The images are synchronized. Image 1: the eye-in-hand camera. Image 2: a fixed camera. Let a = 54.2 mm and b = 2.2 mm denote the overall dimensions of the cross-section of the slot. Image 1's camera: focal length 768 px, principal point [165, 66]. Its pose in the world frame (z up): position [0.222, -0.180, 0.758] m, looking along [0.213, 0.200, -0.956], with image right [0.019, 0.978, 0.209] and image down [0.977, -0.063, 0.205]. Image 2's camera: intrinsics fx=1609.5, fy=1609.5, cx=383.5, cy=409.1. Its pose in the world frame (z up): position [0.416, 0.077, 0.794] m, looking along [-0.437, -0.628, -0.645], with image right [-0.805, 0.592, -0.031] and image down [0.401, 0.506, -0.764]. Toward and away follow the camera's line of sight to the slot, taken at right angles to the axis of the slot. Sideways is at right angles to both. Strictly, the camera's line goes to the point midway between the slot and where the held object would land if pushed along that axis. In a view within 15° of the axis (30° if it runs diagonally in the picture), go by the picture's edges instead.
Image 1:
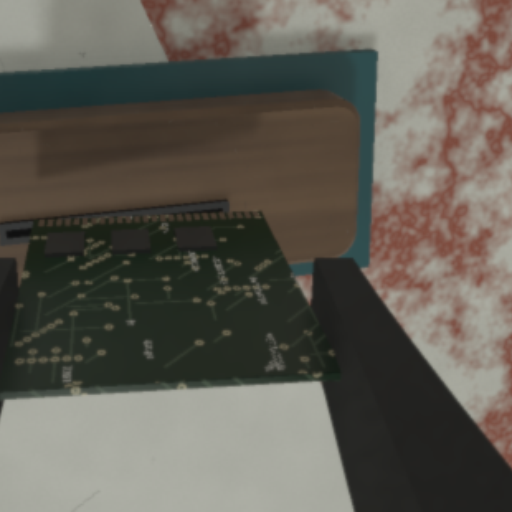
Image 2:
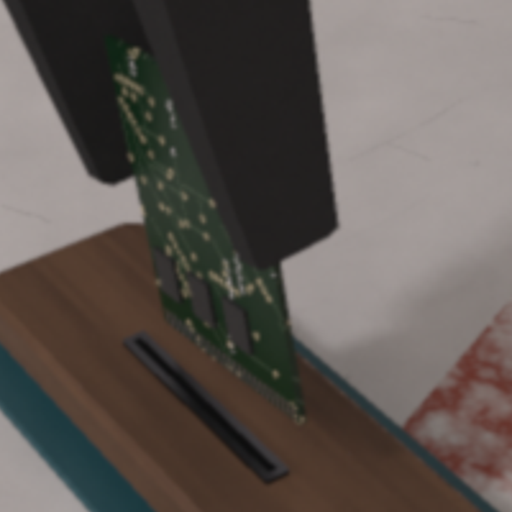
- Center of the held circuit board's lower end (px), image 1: [148, 218]
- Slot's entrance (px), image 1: [117, 223]
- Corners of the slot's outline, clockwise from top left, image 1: [6, 230], [222, 208], [222, 216], [7, 238]
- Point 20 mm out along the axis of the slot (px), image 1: [131, 258]
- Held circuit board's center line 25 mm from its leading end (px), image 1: [156, 267]
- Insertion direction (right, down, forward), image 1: [-0.21, -0.20, 0.96]
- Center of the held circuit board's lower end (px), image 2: [232, 369]
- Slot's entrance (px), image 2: [201, 401]
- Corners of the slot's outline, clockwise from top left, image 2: [132, 340], [141, 337], [277, 467], [268, 472]
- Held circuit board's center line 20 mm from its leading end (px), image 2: [215, 283]
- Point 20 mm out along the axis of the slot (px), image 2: [190, 324]
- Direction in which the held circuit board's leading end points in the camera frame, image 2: [0.11, 0.82, 0.56]
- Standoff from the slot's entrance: 9.8 mm
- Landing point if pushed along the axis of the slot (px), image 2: [236, 406]
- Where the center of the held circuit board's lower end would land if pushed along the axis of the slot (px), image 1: [141, 202]
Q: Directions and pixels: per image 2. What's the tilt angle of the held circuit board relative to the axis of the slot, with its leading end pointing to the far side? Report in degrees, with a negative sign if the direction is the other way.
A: -7
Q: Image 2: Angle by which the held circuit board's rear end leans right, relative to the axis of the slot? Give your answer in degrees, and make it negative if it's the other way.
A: -3
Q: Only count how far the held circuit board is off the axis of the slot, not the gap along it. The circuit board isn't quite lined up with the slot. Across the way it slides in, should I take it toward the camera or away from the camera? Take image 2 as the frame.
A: away
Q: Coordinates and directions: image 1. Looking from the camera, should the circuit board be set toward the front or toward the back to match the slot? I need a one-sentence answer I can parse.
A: It should be set toward the back.
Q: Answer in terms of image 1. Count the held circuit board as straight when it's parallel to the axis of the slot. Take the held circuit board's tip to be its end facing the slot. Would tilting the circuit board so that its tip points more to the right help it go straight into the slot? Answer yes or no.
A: no
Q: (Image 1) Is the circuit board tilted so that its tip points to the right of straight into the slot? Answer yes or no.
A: yes
